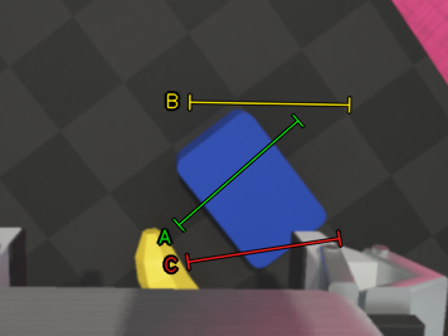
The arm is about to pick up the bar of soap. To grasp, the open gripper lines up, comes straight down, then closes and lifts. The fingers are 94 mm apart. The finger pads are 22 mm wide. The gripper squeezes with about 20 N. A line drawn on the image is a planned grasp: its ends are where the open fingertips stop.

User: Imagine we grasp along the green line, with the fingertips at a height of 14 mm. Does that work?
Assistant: Yes
